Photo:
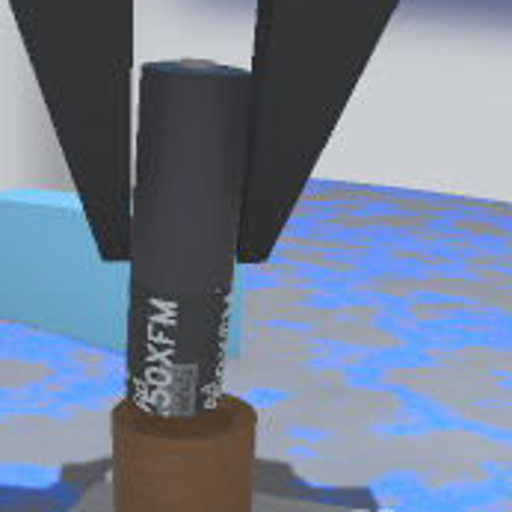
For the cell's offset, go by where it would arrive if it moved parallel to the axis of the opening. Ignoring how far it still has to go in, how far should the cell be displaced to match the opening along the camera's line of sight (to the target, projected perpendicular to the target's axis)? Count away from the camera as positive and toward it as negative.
+4 mm

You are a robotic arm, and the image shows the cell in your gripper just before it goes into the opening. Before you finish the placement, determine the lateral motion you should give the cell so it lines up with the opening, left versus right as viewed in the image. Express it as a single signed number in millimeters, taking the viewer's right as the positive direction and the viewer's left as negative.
+3 mm

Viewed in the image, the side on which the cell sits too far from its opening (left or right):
Left

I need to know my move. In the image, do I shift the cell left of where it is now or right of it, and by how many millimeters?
Right of it, 3 mm

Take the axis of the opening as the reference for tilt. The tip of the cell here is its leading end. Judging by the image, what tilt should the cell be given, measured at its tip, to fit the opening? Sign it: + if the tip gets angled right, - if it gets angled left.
3°

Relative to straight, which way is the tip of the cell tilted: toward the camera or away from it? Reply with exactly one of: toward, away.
away
